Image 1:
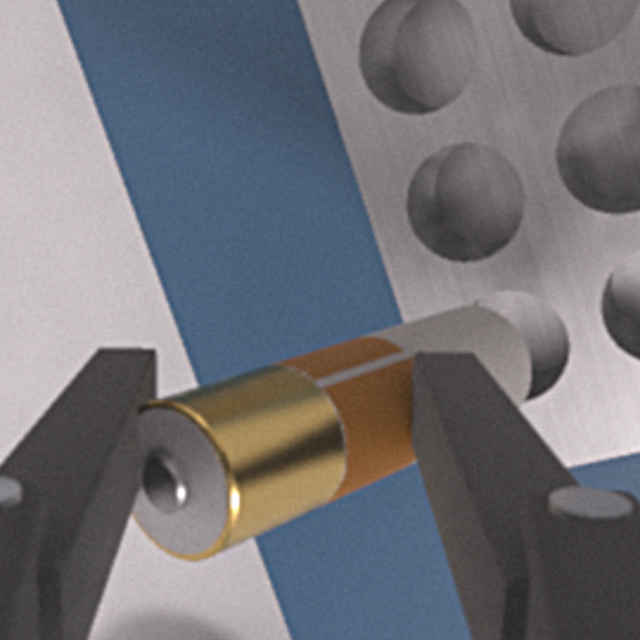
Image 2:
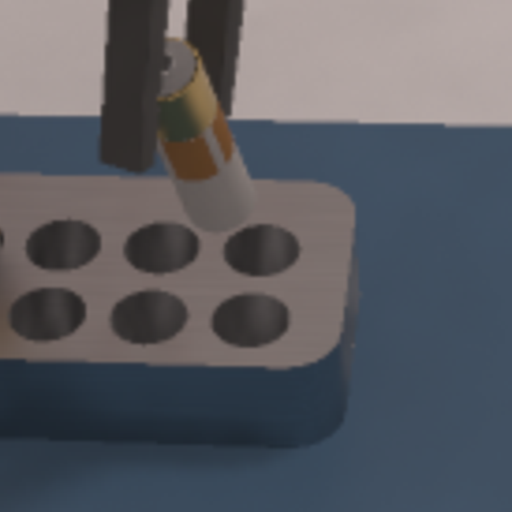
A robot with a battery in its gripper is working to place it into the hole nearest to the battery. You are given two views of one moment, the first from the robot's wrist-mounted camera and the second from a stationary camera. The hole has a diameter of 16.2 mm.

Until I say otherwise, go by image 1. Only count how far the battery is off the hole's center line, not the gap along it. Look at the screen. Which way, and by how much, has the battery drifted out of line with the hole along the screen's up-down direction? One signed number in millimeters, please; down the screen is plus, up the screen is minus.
-4.9 mm
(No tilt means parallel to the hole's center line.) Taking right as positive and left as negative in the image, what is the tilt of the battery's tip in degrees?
20°
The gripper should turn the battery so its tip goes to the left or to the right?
So the tip goes to the left.
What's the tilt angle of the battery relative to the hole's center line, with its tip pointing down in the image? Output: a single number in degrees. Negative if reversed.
0
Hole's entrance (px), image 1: (509, 347)
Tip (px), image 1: (476, 366)
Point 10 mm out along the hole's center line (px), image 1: (497, 365)
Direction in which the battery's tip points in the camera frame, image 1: [0.67, -0.25, 0.70]
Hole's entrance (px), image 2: (250, 320)
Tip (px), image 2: (220, 202)
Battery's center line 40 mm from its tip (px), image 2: (174, 95)
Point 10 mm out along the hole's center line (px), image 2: (247, 283)
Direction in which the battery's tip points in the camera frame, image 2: [0.21, 0.60, 0.77]
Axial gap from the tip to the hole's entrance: 29.4 mm
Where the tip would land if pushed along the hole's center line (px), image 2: (230, 311)
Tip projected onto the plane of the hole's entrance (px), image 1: (516, 313)
